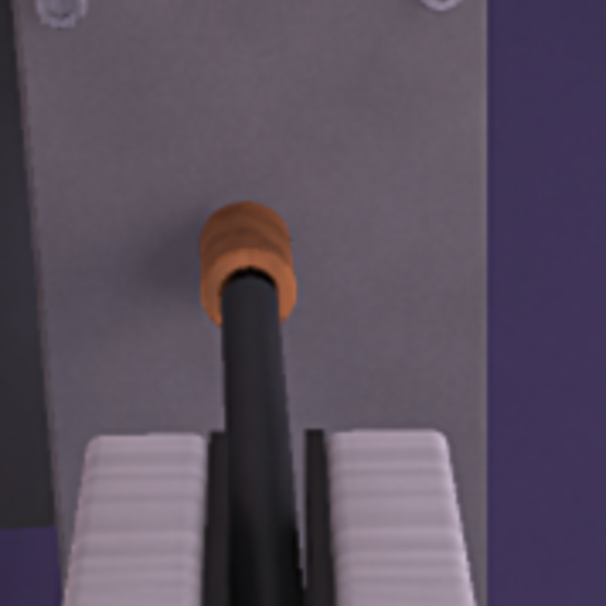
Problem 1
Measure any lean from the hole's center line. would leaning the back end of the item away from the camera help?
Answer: no

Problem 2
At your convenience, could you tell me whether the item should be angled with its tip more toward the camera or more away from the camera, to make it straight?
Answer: Away

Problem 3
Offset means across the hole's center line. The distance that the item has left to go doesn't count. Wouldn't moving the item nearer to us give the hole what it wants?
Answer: No

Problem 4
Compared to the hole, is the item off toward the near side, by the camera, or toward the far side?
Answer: Toward the near side, 2.0 mm.
